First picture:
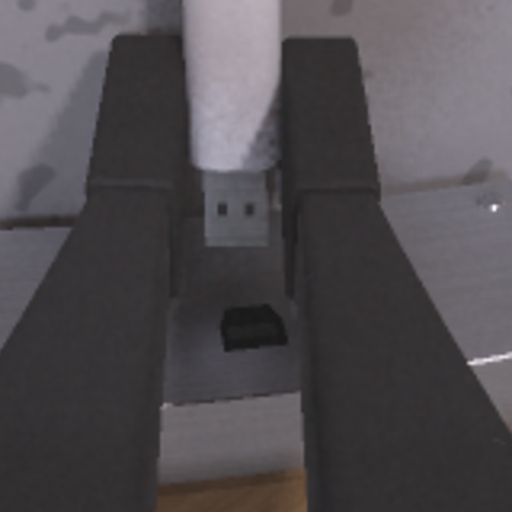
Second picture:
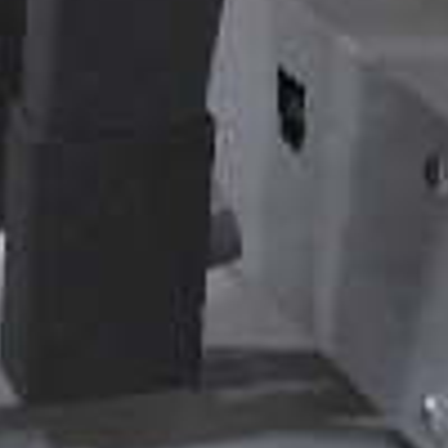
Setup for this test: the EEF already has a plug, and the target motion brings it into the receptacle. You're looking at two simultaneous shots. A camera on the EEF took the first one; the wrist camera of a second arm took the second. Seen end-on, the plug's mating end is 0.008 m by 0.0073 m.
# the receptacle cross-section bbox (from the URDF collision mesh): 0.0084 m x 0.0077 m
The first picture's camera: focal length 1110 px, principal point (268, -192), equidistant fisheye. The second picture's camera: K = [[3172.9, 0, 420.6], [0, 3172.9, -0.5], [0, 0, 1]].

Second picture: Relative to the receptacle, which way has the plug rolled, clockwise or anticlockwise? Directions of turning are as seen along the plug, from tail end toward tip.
Clockwise
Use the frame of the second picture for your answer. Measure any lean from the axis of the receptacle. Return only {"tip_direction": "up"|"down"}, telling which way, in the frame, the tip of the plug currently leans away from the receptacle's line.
{"tip_direction": "up"}
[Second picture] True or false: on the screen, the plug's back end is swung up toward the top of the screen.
False
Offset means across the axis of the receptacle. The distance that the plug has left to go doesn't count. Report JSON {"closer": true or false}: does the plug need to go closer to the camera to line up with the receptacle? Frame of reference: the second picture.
{"closer": true}
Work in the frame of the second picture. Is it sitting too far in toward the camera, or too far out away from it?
Too far out away from it
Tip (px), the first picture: (236, 235)
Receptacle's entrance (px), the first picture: (252, 327)
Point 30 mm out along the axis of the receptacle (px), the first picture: (255, 153)
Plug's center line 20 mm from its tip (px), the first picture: (233, 98)
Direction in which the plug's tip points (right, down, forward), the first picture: [0.01, 1.00, 0.09]
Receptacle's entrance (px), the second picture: (291, 111)
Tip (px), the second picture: (227, 216)
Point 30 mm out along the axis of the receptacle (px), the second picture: (11, 137)
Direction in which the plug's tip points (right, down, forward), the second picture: [0.90, -0.33, 0.26]
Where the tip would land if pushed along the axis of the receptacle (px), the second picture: (291, 209)
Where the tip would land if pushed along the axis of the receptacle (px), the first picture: (236, 271)
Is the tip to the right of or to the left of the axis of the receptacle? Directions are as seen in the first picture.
Left
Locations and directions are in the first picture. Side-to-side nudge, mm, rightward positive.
2.2 mm
